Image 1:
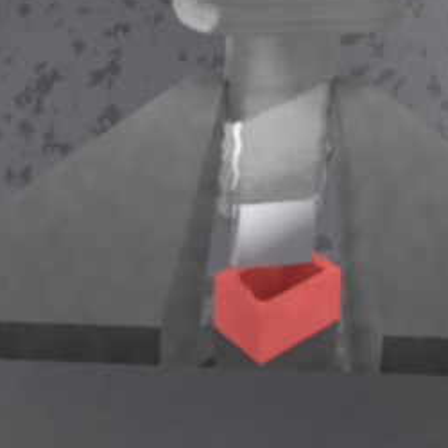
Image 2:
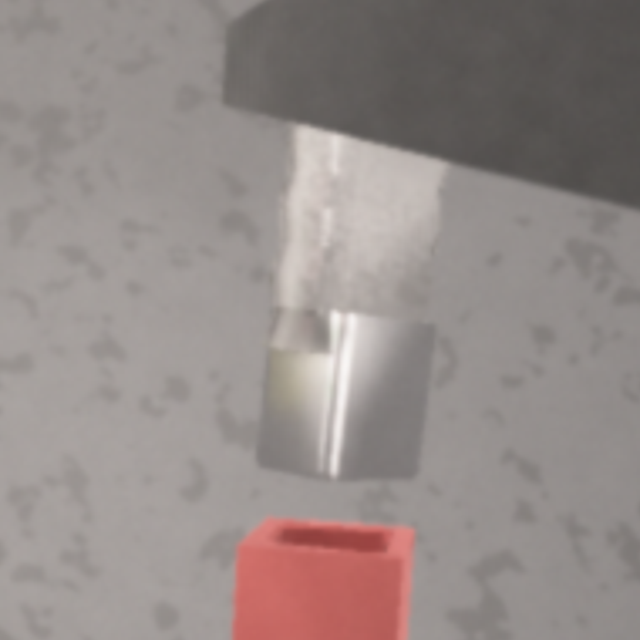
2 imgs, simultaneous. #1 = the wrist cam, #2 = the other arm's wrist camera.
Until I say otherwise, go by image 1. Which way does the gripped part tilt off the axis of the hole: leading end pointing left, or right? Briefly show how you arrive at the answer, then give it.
Leading end at x=267, y=251
30 mm back along its center line: x=280, y=84
If it were straight, that would be at x=272, y=81
The difference has a component of 8.8 px right
At about 6.65 px/mm, that's 8.8 / 6.65 = 1.3 mm
Its rear end leans asin(1.3 / 30) = 2° that way, so its leading end points left
=> Left
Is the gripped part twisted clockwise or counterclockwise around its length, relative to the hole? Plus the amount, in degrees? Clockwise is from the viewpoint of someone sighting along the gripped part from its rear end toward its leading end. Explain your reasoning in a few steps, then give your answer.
Across its leading end, its midline runs from x=229, y=254 to x=304, y=247
Matched to the hole, that would run from x=237, y=265 to x=296, y=237
So it's rolled about 27° clockwise
=> Clockwise, 27 degrees
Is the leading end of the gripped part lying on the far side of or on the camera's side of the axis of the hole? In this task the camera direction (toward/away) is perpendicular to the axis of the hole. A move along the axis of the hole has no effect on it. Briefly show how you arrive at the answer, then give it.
Image 1: leading end at x=267, y=251, hole at x=278, y=272
Image 2: leading end at x=332, y=472, hole at x=331, y=536
Let g be the gap along the axis, d the offset away from image 1's camera, and s the offset to the right in image 1
s ≈ -1.8 mm
In image 1 it looks 3.2 mm out along the axis: 0.81 g + 0.58 d = 3.2
In image 2 it looks -0.2 mm across the axis (right is positive): -0.69 d + 0.73 s = -0.2
Solving: g = 5.1 mm, d = -1.6 mm
=> Camera's side
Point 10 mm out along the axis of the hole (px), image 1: x=279, y=219
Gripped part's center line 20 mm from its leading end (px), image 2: x=364, y=202
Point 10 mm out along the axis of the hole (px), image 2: x=339, y=406
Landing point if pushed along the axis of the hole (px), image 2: x=328, y=540
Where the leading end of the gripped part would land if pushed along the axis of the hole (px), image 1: x=267, y=278
